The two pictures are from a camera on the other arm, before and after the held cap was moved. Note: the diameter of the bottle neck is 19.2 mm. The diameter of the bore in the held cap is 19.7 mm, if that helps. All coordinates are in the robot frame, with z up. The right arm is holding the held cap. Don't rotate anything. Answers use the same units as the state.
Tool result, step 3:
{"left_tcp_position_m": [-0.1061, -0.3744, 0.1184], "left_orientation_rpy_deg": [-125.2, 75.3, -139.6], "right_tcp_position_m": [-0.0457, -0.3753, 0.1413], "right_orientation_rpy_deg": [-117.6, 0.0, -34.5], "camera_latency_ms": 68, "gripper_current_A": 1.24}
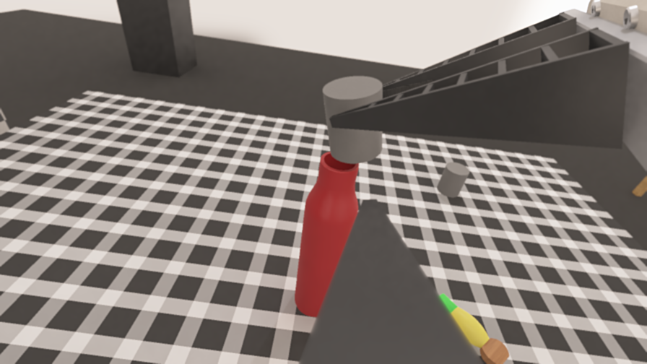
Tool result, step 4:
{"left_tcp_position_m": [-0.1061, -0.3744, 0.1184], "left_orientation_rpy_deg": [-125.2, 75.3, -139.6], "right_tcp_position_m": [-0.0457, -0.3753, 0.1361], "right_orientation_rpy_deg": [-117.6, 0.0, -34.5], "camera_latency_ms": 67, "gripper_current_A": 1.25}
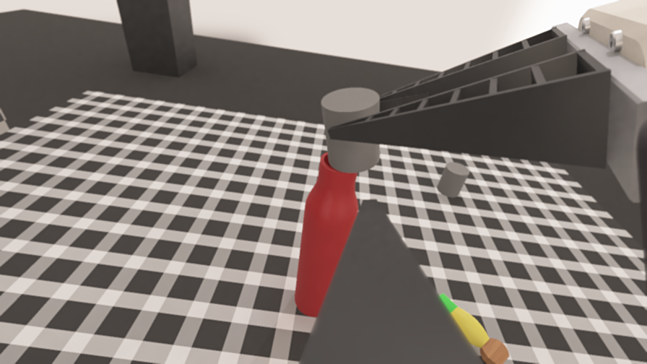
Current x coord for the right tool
-0.0457
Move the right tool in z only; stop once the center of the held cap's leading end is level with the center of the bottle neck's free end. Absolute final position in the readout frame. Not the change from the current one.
[-0.0457, -0.3753, 0.1332]
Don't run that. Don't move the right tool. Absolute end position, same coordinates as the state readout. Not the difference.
[-0.0457, -0.3753, 0.1361]
